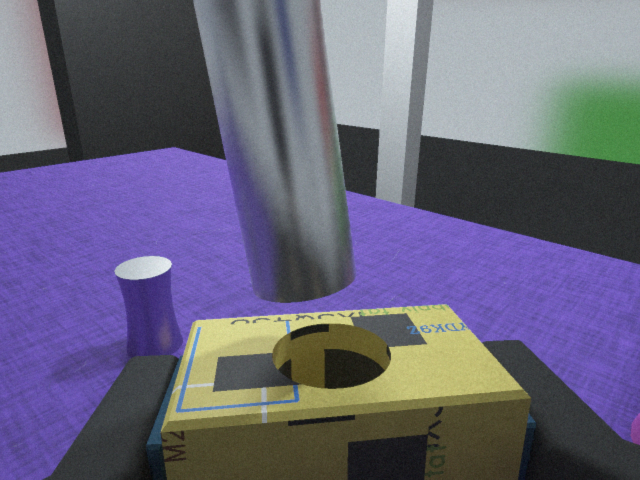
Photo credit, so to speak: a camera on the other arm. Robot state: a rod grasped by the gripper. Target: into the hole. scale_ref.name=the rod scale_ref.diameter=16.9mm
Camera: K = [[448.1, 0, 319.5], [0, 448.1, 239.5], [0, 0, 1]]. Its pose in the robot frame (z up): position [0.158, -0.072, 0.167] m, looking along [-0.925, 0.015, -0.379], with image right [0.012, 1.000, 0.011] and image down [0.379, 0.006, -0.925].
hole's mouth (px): (331, 351)
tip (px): (304, 279)
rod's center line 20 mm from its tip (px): (283, 155)
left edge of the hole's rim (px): (272, 352)
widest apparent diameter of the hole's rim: 119 px
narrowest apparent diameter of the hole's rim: 65 px
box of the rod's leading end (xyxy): [253, 260, 356, 302]
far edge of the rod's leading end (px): (306, 262)
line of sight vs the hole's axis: 58 degrees
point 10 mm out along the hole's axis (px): (331, 295)
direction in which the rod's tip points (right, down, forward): [0.15, 0.95, 0.29]
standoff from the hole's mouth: 11 mm
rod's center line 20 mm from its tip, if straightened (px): (302, 154)
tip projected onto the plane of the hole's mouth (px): (305, 340)

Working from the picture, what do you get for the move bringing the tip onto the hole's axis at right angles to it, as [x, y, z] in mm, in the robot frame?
[3.5, 4.2, 0.3]

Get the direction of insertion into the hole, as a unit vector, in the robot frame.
[0.08, 0.02, -1.00]

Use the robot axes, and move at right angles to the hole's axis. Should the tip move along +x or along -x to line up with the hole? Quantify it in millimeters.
3 mm +x

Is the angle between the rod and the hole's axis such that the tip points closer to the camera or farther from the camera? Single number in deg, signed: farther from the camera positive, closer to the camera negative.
-1

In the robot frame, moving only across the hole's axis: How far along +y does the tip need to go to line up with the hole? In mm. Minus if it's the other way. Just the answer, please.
4

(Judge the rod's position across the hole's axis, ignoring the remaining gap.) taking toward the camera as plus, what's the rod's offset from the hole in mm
-3 mm

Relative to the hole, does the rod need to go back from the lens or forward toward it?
Forward toward the lens, 3 mm.

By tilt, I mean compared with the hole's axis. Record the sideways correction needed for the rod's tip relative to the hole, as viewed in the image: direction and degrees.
Left, 8°

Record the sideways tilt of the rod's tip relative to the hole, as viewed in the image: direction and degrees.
Right, 8°
